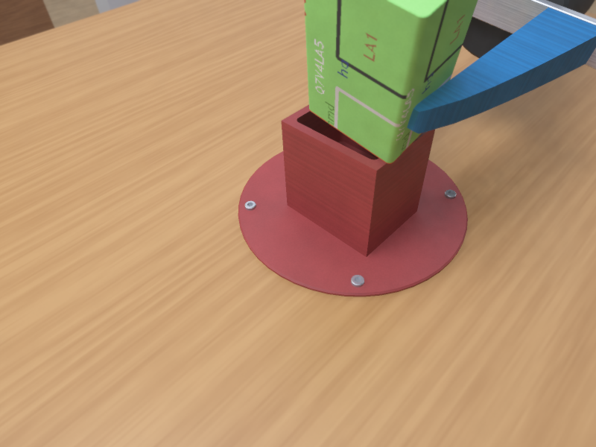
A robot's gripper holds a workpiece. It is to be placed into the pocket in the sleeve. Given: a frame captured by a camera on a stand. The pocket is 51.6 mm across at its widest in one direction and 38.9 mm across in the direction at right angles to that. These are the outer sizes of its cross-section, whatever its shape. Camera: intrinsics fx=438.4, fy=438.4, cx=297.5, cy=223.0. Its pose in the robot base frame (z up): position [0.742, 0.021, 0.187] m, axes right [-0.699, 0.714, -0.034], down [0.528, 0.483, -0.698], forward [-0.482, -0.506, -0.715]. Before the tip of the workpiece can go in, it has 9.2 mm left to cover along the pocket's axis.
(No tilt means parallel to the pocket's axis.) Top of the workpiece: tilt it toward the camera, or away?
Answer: Away

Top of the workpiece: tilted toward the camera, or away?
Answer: Toward

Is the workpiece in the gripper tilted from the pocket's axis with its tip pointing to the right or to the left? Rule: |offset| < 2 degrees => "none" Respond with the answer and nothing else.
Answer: none

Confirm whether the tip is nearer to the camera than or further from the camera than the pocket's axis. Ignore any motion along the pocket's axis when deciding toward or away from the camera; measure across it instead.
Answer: Nearer

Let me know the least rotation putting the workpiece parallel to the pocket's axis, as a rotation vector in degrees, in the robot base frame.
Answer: [12, -14, 0]

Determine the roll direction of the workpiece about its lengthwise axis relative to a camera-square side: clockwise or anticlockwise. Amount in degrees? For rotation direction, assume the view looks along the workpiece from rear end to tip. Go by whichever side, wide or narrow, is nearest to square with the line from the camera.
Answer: Clockwise, 32 degrees

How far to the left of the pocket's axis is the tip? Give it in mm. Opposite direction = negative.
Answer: -7

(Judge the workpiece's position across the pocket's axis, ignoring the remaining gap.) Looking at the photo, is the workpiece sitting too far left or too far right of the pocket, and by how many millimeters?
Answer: Too far right, 7 mm

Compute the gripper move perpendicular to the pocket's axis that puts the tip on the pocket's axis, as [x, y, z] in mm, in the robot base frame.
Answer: [0.2, -8.3, 0.0]

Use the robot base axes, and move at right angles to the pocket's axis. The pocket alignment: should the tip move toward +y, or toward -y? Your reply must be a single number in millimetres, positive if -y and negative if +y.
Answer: 8

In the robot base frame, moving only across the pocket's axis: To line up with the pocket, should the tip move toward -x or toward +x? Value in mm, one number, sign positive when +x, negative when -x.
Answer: 0

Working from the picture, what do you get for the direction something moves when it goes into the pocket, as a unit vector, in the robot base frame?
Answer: [0.00, 0.00, -1.00]
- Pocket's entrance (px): (357, 122)
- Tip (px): (372, 112)
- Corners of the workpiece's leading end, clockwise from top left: (307, 109), (356, 65), (439, 115), (390, 166)
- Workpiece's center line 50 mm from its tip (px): (385, 24)
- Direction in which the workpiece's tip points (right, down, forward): [0.05, 0.44, 0.89]
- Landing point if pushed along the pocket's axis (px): (370, 128)
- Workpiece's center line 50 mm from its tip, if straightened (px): (383, 2)
